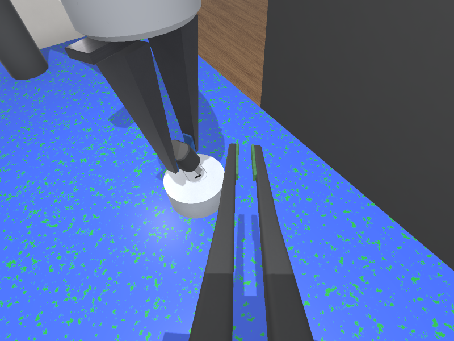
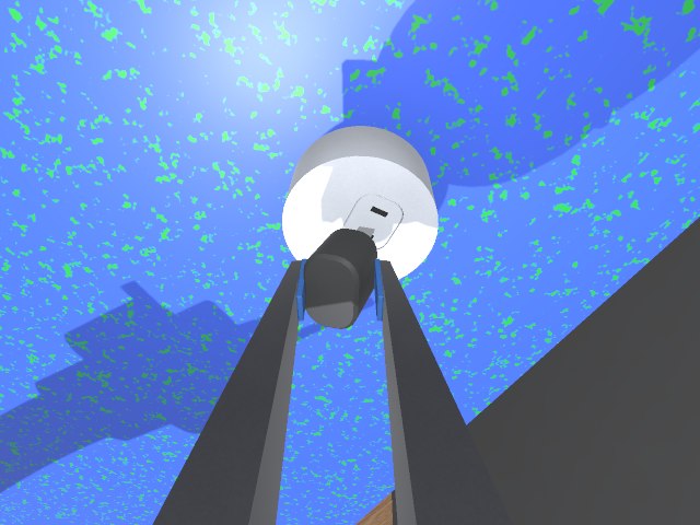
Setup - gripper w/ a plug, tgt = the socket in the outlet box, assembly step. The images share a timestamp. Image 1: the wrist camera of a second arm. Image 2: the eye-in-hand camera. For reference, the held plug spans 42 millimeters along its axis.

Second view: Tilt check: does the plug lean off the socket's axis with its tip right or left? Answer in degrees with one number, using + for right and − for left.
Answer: 17

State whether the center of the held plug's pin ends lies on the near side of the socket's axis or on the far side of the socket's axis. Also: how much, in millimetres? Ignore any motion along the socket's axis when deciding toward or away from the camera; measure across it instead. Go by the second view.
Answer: Far side, 3.9 mm

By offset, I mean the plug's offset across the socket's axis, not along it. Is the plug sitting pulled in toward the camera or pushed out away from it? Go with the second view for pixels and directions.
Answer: Pushed out away from the camera, 3.9 mm.

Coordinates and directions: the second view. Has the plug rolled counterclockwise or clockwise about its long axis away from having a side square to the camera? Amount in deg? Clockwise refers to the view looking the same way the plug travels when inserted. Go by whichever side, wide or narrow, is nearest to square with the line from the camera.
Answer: Counterclockwise, 29°

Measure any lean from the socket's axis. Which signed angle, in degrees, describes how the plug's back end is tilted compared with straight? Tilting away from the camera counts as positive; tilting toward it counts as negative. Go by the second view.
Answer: -10°

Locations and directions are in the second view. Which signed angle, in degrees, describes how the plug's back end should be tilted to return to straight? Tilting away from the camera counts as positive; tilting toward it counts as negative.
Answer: +10°

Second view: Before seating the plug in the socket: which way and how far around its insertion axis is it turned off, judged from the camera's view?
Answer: counterclockwise 26°
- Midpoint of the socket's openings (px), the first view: (195, 172)
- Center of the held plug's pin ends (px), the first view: (195, 170)
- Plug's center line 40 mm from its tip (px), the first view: (176, 150)
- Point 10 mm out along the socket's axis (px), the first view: (193, 166)
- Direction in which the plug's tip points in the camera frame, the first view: [0.33, 0.45, 0.83]
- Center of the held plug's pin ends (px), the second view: (366, 243)
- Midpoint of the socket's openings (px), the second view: (372, 223)
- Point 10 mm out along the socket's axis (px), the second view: (372, 236)
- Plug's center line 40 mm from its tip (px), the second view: (331, 291)
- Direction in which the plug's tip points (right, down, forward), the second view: [0.32, -0.44, 0.84]
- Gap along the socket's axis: 8.8 mm
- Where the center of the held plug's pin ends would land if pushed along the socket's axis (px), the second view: (366, 231)
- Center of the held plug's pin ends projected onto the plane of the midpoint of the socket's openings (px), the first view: (196, 175)

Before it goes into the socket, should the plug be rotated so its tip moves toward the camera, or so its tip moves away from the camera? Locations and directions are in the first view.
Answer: It should be rotated so its tip moves toward the camera.

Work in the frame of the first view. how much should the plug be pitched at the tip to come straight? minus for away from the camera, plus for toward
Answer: +5°

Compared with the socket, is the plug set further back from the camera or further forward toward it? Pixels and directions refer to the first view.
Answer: Further forward

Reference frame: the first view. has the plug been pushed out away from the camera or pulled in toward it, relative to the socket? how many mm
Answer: pulled in toward the camera, 4.5 mm
